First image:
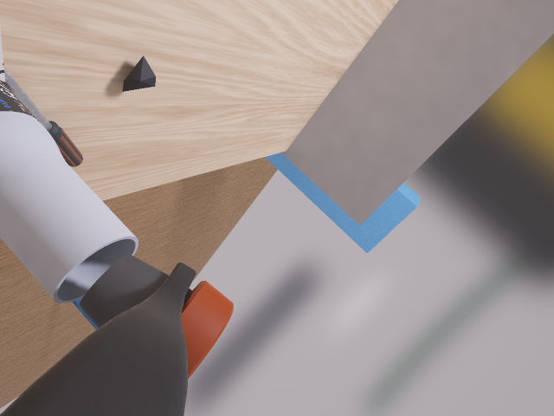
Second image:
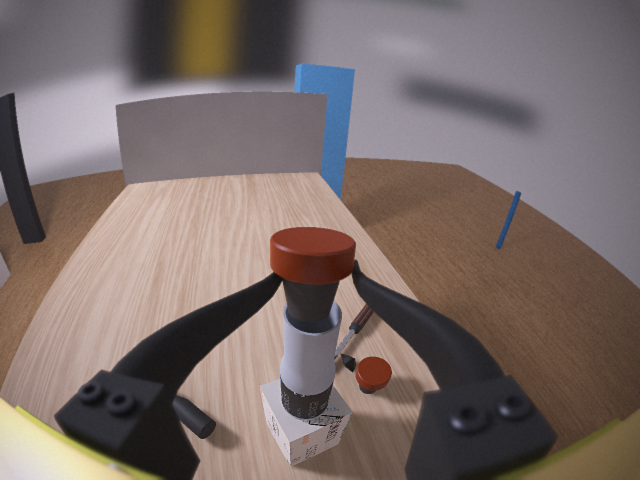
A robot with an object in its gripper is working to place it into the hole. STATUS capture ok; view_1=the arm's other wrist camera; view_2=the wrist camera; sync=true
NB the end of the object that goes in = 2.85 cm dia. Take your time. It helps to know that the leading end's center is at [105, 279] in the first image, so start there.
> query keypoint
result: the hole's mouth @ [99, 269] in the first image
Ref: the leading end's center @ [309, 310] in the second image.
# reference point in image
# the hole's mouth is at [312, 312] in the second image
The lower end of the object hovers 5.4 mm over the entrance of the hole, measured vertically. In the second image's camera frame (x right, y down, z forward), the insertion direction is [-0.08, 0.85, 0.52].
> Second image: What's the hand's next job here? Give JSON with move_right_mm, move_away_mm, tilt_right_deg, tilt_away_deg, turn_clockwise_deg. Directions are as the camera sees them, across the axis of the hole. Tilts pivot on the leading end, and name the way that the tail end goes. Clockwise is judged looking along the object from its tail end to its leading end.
{"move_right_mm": 2.1, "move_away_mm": 3.6, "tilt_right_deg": 1, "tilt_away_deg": -13, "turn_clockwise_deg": 0}

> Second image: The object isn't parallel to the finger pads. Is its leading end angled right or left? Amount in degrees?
Left, 7°
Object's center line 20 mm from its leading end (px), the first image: [153, 317]
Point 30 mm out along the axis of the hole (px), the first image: [157, 334]
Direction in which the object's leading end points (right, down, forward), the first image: [-0.76, -0.65, -0.07]
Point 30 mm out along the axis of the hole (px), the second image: [316, 268]
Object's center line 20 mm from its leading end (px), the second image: [311, 275]
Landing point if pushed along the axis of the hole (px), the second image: [308, 317]
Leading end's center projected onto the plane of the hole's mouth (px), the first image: [95, 267]

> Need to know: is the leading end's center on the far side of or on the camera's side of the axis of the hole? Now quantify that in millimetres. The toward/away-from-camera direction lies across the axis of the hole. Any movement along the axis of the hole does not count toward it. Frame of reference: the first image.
Camera's side, 4 mm

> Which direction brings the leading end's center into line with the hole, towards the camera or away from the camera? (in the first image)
Away

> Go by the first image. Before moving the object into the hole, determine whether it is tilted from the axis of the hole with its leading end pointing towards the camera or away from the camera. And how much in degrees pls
Towards, 10°

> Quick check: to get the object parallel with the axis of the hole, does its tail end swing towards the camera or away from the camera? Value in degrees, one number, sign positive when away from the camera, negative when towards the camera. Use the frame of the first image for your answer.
-10
